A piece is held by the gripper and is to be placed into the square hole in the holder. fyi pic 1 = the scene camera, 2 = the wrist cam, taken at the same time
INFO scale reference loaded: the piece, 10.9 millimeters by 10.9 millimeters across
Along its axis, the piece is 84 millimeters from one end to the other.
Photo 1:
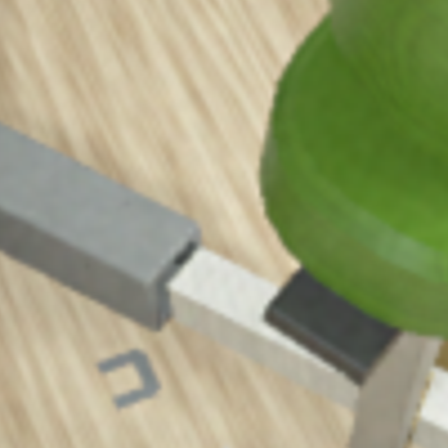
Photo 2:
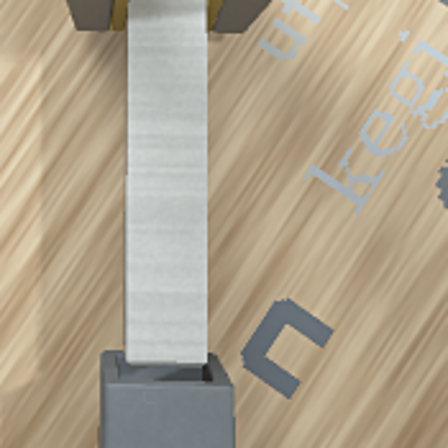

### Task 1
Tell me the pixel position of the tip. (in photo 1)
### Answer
(184, 282)
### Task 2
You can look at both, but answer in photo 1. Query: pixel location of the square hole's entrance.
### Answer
(178, 279)
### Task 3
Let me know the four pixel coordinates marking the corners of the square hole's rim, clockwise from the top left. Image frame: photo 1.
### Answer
(194, 237), (200, 276), (162, 320), (156, 282)
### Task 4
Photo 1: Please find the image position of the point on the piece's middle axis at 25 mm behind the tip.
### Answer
(291, 336)
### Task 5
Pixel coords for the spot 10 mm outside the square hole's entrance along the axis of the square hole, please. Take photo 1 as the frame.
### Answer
(220, 300)
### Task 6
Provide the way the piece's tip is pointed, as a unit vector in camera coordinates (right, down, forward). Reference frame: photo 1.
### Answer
[-0.86, -0.42, 0.30]
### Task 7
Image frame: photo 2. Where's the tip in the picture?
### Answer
(163, 356)
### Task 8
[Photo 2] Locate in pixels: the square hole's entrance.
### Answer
(163, 367)
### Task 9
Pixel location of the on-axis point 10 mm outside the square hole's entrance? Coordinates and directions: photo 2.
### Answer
(163, 294)
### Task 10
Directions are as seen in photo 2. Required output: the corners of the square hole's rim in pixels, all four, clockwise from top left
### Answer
(117, 354), (202, 356), (213, 381), (120, 378)
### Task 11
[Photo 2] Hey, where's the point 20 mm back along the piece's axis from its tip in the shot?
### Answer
(163, 211)
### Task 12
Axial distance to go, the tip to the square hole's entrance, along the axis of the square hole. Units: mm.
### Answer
1 mm
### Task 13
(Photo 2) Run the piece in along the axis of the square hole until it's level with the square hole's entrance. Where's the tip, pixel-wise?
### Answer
(163, 367)
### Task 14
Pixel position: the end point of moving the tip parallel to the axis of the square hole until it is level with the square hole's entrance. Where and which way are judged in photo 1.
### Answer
(178, 279)
